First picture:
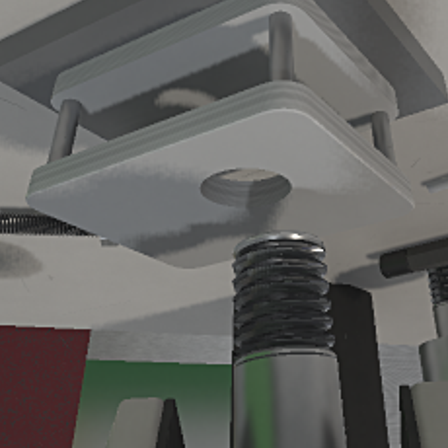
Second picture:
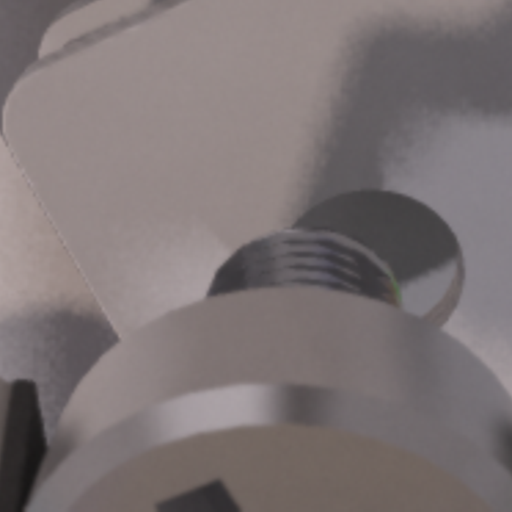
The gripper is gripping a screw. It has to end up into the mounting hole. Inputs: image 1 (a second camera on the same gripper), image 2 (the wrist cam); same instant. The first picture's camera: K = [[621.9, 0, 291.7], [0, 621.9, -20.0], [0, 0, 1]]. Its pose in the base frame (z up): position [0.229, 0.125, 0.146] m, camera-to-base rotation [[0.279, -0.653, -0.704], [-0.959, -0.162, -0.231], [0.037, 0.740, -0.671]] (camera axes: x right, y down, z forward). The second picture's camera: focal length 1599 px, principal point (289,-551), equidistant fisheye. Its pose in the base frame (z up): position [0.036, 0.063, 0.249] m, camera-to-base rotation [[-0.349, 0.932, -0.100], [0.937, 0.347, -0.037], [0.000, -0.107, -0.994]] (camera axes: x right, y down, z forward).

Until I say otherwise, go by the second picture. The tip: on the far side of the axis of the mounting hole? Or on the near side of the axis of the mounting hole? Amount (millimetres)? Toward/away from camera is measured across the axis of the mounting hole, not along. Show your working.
The second picture: tip at (305,311), mounting hole at (369,276)
The first picture: tip at (278,247), mounting hole at (246,188)
Let g be the gap along the axis, d the offset away from the second picture's camera, and s the offset to the right in the second picture
s ≈ -6.7 mm
In the second picture it looks 2.8 mm out along the axis: 0.4 g + 0.92 d + 0.04 s = 2.8
In the first picture it looks 11.7 mm out along the axis: 0.92 g - 0.39 d + 0.08 s = 11.7
Solving: g = 12.4 mm, d = -2.1 mm
Answer: Near side, 2.1 mm
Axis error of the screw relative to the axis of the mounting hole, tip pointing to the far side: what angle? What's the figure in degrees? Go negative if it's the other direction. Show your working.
Tip at (305,311)
30 mm back along its center line: (295,458)
If it were straight, that would be at (308,457)
The difference has a component of 0.2 px to the far side
At about 10.12 px/mm, that's 0.2 / 10.12 = 0.0 mm
Its rear end leans asin(0.0 / 30) = 0° that way
Answer: 0
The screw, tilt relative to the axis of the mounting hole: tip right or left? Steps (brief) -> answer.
Tip at (305,311)
30 mm back along its center line: (295,458)
If it were straight, that would be at (308,457)
The difference has a component of 13.7 px left
At about 12.38 px/mm, that's 13.7 / 12.38 = 1.1 mm
Its rear end leans asin(1.1 / 30) = 2° that way, so its tip points right
Answer: Right
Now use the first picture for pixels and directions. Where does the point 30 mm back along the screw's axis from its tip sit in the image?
(288,419)
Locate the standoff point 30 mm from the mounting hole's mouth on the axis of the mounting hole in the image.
(244,341)
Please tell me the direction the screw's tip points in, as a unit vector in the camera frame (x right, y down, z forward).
[-0.07, -0.73, 0.67]
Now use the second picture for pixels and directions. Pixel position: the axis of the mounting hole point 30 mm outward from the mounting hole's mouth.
(385,404)
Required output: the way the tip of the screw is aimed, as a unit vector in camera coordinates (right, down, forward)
[0.04, 0.10, 0.99]
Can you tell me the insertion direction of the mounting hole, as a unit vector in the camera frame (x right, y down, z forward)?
[0.00, 0.11, 0.99]
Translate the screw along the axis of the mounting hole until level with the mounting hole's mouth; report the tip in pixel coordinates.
(304,264)
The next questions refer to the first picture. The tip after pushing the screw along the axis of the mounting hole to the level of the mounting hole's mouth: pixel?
(277,189)
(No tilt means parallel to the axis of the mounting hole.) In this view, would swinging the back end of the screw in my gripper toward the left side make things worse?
No
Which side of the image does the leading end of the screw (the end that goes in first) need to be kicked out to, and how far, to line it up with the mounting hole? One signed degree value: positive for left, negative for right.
-2°
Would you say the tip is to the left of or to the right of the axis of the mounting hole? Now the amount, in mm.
Right, 7.0 mm
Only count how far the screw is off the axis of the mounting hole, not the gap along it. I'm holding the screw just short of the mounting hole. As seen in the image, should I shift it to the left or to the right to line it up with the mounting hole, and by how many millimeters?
To the left, 7.0 mm
